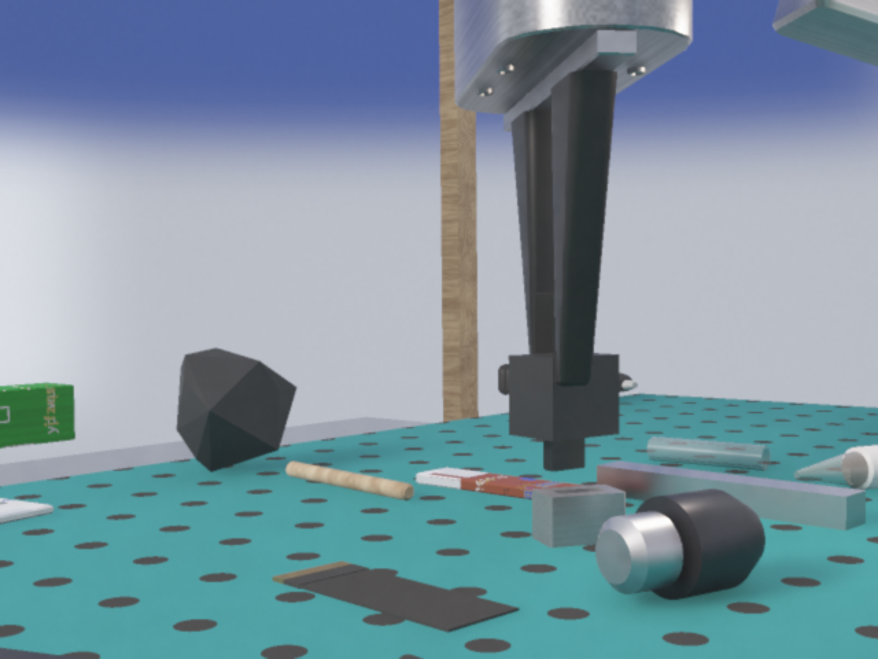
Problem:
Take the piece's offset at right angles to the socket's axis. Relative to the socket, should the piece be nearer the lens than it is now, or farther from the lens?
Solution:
Nearer
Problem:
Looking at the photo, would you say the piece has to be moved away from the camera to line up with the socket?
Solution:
No
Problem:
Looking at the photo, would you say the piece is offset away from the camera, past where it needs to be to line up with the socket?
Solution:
Yes
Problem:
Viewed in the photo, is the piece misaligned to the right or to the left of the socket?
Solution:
Left
